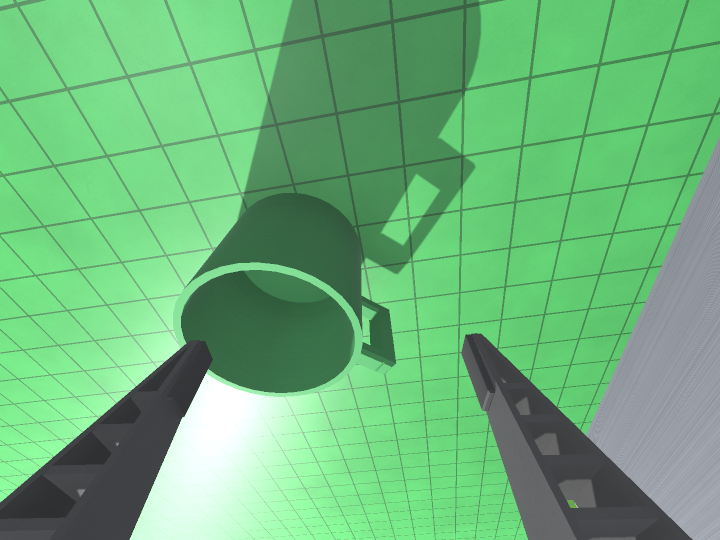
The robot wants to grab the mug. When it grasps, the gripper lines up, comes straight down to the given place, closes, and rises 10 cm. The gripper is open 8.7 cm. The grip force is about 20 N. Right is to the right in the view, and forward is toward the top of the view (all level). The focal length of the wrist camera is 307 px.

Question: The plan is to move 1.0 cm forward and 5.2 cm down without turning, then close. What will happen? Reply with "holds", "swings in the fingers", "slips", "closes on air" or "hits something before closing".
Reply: hits something before closing

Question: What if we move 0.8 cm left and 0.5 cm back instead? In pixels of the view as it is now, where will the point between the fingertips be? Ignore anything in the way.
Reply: [312, 357]

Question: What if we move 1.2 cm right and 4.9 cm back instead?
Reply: [368, 426]

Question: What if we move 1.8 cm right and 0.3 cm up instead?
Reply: [389, 353]

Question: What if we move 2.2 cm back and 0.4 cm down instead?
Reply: [338, 378]

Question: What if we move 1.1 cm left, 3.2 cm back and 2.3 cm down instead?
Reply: [318, 357]

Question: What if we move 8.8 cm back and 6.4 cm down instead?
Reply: [347, 365]

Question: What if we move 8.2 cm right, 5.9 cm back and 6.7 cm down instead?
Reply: [475, 330]

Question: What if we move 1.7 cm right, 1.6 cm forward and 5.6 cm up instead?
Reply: [415, 537]
